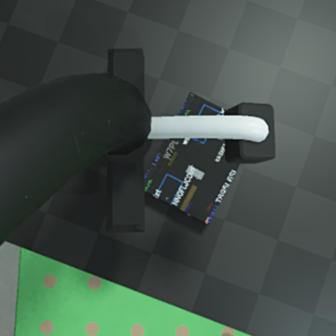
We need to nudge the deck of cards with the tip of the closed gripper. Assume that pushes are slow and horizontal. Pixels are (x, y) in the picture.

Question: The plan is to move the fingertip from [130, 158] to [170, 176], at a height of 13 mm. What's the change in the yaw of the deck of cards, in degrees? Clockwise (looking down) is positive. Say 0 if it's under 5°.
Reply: -22
